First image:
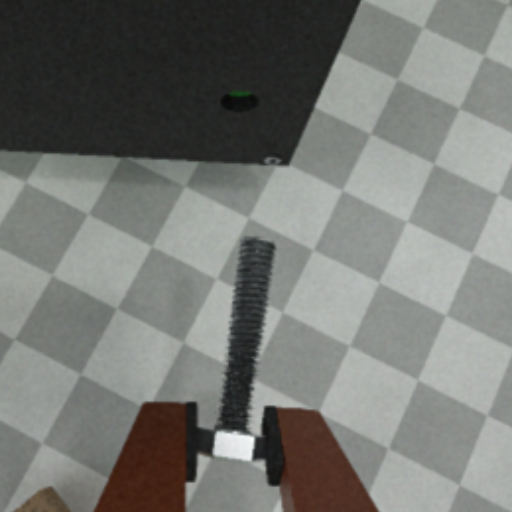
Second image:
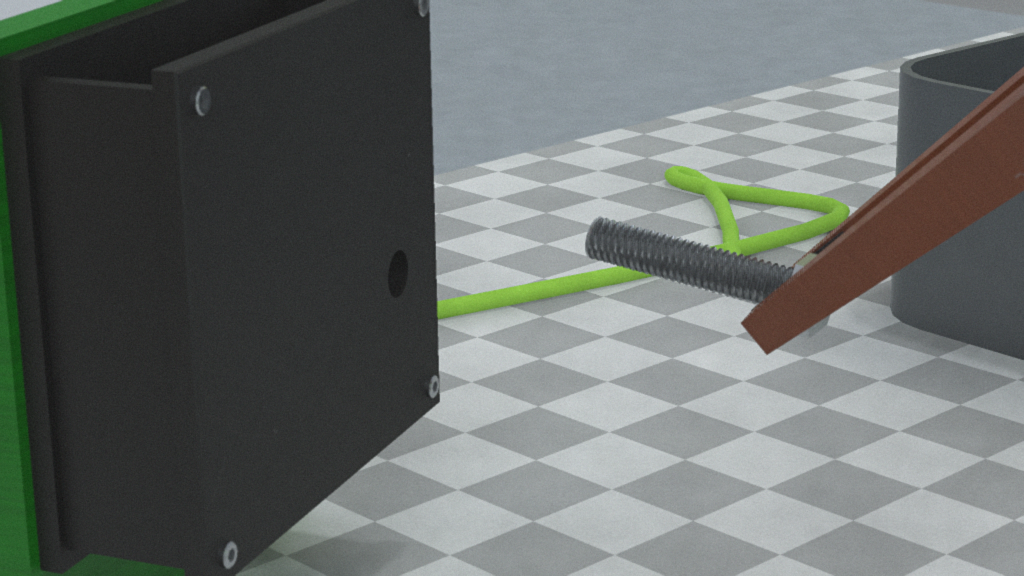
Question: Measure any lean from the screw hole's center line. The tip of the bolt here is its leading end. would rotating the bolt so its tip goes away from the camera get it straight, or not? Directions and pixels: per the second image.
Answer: no
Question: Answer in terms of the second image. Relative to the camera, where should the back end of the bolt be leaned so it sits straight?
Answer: Away from the camera
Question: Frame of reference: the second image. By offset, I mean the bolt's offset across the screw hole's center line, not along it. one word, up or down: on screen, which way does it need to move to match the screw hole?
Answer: down
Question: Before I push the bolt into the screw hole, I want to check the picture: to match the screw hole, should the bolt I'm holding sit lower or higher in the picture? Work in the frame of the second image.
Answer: lower
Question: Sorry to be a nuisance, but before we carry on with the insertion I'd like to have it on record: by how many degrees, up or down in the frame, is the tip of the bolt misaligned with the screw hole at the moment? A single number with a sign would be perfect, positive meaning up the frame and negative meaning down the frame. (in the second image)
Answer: +9°
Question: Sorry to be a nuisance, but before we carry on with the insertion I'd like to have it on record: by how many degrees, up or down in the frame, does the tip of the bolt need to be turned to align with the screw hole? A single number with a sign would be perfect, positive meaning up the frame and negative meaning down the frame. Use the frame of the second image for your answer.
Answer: -9°
